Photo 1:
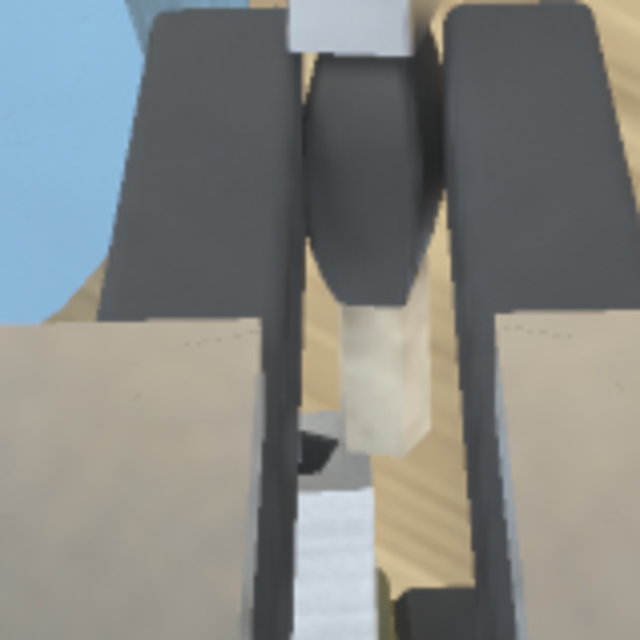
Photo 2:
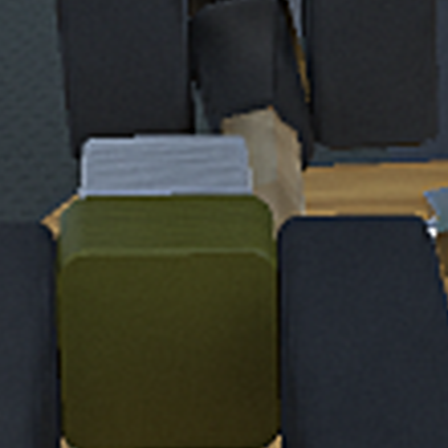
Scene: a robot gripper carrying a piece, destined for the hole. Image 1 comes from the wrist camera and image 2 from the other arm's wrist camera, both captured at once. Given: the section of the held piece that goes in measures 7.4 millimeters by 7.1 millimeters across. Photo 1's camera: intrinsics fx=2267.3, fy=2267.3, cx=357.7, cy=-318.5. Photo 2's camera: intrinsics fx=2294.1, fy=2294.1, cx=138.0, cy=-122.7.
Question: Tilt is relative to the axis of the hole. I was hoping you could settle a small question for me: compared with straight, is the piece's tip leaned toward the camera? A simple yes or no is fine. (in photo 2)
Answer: No
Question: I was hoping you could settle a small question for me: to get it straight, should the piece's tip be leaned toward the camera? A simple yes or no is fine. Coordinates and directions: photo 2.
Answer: Yes
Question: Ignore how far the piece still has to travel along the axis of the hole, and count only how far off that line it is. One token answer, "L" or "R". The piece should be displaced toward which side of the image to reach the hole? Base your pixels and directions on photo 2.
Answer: L
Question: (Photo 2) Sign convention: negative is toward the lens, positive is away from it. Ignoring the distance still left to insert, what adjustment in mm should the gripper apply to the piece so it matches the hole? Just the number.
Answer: -1.0
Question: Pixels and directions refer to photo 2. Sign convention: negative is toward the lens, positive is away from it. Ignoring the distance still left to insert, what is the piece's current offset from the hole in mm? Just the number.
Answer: 1.0
